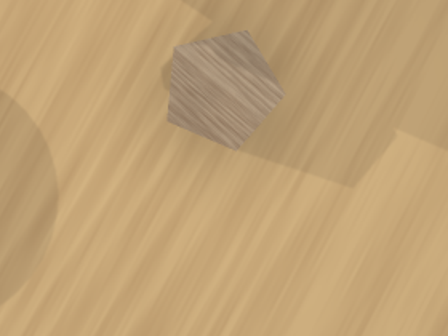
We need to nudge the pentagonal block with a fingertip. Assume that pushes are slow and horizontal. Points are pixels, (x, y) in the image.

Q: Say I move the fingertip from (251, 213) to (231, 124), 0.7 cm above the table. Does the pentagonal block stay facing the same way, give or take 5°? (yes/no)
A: yes
